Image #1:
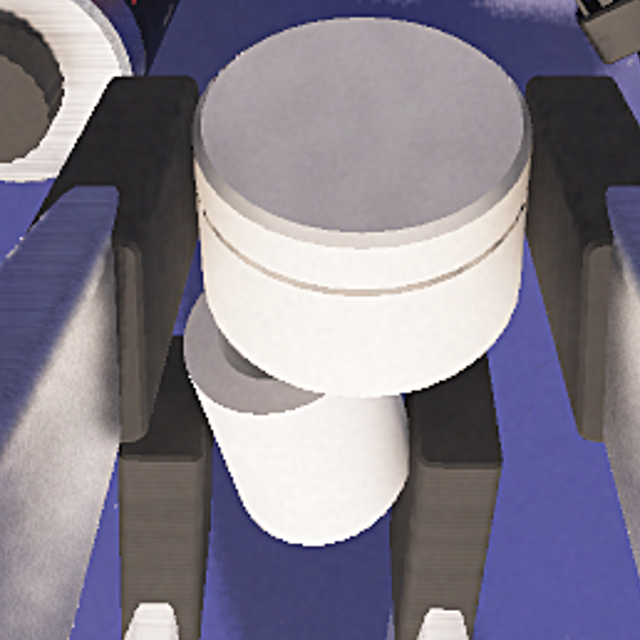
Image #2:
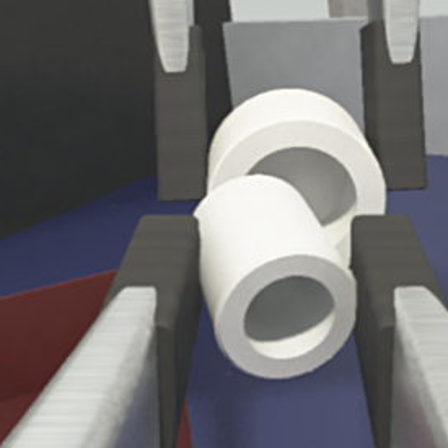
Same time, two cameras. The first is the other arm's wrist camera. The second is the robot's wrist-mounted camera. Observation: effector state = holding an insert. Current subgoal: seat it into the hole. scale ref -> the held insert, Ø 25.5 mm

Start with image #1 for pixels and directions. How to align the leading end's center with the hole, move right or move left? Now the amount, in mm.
Right, 11 mm
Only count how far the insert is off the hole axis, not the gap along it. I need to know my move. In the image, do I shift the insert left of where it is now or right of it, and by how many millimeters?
Right of it, 11 mm
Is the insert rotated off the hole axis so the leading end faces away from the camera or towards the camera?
Towards
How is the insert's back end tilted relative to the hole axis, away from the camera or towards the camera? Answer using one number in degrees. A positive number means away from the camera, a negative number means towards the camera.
3
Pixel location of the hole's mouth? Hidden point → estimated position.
(362, 262)
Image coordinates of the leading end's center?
(279, 323)
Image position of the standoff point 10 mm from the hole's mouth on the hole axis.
(362, 318)
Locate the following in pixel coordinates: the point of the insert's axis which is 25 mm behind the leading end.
(318, 436)
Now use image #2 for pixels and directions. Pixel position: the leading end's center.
(250, 233)
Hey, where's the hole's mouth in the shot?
(297, 203)
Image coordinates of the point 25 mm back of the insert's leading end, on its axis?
(282, 301)
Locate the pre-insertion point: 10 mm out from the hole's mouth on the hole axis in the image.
(302, 223)
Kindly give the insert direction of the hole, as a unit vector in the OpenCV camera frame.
[-0.07, -0.26, 0.96]
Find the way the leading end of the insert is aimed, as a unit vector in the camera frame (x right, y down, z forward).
[-0.25, -0.30, 0.92]
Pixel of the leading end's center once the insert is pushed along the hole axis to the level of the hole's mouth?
(248, 209)
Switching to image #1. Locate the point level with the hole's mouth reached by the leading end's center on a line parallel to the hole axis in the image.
(276, 257)
